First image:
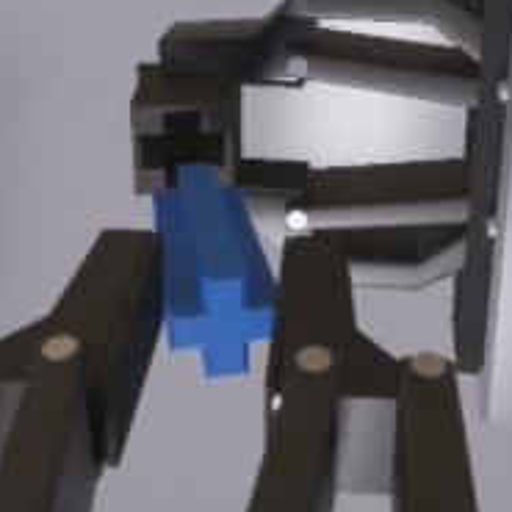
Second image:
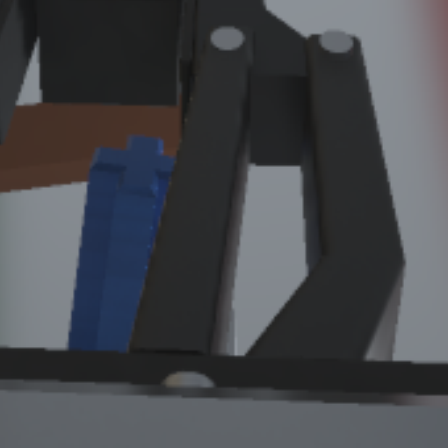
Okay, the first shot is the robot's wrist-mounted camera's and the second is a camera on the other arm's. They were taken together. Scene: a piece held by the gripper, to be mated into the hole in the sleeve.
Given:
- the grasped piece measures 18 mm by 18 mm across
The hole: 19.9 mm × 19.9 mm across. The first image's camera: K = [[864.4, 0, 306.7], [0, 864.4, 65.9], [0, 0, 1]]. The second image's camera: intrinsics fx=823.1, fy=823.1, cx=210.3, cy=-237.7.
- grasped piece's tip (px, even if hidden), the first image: (195, 202)
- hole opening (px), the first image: (182, 151)
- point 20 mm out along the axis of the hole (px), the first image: (174, 190)
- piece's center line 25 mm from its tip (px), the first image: (207, 249)
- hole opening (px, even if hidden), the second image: (119, 64)
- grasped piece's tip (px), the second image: (142, 160)
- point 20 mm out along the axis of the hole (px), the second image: (121, 157)
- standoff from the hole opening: 17.0 mm
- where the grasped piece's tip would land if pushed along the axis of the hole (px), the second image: (140, 79)
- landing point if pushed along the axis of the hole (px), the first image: (200, 168)
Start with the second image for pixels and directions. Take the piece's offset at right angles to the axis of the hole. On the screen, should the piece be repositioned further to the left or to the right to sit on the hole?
It should be repositioned further to the left.
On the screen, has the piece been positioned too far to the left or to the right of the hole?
It has been positioned too far to the right.
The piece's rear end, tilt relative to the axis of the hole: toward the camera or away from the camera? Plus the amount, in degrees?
9 deg toward
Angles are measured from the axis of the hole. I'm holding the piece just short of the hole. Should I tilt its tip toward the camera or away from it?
Toward the camera.
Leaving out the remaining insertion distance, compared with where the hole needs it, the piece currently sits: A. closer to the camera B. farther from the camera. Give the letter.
A
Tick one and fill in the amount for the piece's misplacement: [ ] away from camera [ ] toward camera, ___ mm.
Toward camera, 4.6 mm
